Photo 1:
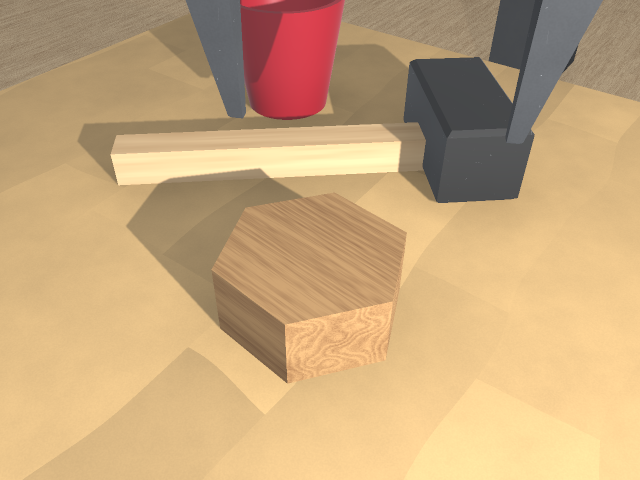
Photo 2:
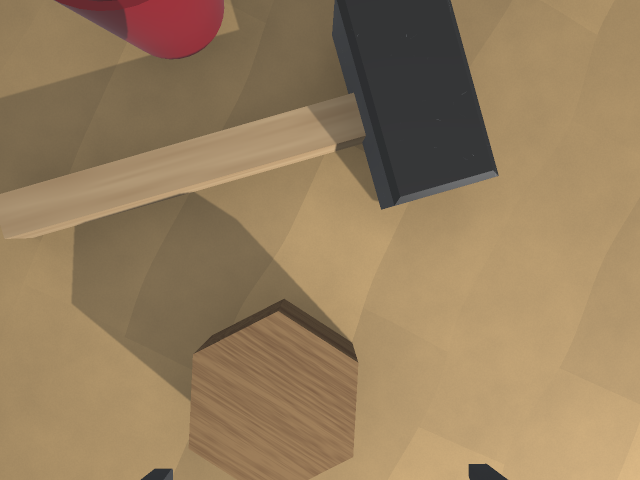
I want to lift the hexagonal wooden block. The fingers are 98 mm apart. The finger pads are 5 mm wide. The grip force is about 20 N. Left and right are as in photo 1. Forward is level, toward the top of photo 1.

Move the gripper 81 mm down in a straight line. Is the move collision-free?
No.
